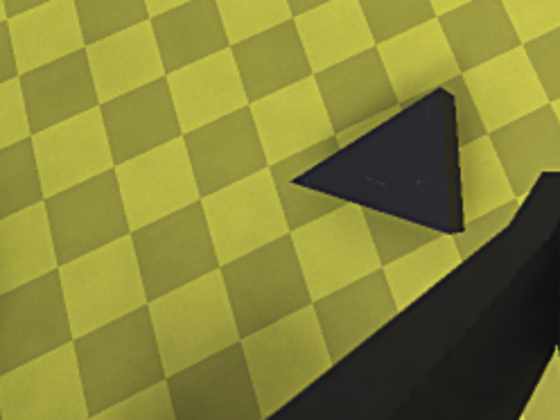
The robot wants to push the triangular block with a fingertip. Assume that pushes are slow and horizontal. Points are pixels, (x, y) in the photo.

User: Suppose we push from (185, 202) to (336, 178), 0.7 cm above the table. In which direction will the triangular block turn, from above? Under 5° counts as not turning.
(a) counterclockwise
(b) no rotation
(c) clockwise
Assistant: b
